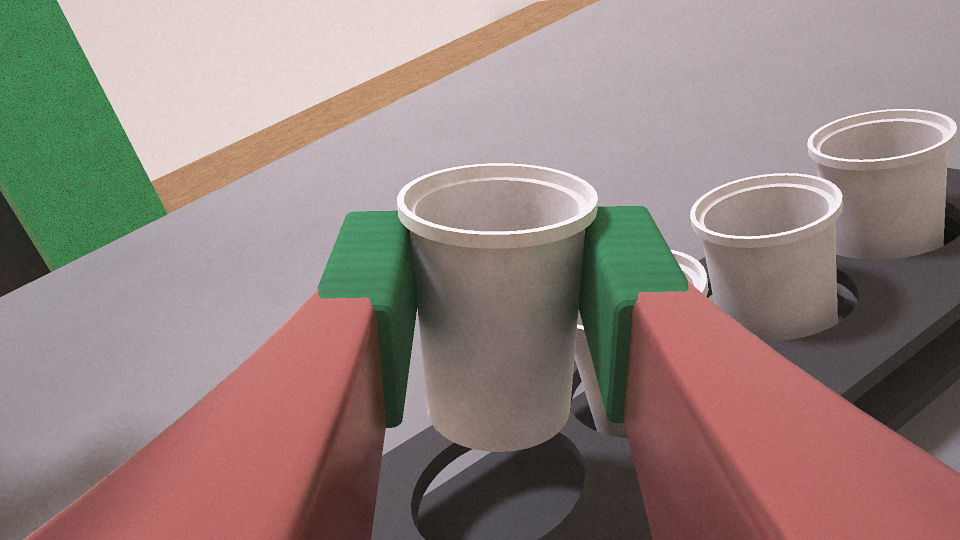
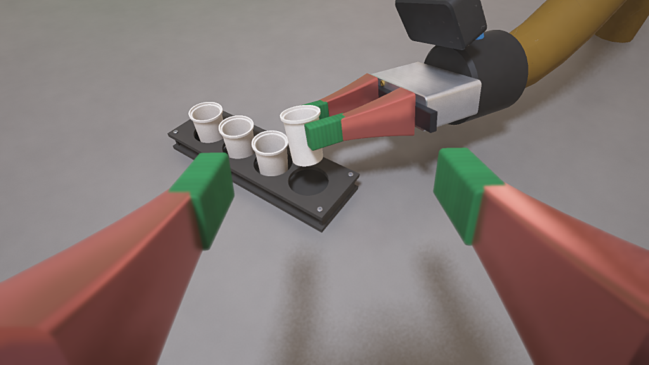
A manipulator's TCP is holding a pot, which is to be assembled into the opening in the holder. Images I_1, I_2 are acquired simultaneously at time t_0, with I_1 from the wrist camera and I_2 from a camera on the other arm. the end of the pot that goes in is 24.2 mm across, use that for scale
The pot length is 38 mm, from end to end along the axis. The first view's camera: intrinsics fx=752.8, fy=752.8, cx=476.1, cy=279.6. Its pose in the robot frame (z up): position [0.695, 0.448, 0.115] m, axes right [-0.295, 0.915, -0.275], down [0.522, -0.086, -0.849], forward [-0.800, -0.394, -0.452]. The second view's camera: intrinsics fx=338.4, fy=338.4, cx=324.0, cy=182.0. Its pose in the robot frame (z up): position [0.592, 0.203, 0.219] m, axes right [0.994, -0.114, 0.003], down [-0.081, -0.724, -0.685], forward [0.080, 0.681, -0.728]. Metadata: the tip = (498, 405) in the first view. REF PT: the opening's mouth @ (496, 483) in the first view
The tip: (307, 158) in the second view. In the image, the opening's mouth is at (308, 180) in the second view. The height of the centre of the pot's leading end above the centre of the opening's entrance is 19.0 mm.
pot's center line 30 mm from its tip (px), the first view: (497, 244)
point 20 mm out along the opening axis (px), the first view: (466, 399)
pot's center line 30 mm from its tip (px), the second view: (301, 122)
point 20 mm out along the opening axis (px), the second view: (307, 162)
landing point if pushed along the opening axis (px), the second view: (308, 175)
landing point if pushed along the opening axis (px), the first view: (525, 486)

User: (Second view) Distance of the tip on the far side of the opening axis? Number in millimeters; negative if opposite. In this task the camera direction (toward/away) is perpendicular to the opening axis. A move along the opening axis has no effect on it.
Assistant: 6

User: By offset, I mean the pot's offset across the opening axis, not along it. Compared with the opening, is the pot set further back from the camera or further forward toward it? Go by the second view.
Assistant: Further back

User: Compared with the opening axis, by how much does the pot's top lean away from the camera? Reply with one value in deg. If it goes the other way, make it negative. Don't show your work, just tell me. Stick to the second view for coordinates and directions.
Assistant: 14

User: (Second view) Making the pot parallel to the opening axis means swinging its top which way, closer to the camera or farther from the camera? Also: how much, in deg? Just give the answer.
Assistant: closer, 14 deg

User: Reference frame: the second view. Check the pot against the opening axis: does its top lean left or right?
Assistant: left

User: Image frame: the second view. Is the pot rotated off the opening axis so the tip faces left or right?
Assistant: right

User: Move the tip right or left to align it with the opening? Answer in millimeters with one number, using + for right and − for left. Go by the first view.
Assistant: -5
